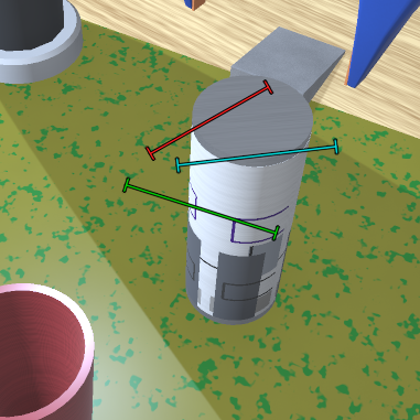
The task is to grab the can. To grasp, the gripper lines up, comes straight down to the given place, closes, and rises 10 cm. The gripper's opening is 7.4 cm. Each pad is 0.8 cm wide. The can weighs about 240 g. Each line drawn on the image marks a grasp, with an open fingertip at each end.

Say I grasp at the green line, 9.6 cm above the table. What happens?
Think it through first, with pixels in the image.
Open fingertips: [126, 185] and [275, 233]
Way in: clear.
The fingers overlap it by 3.8 cm from their tips.
They only catch its edge, so the first finger pushes it aside.
Answer: A finger catches its edge, and pushes it aside.
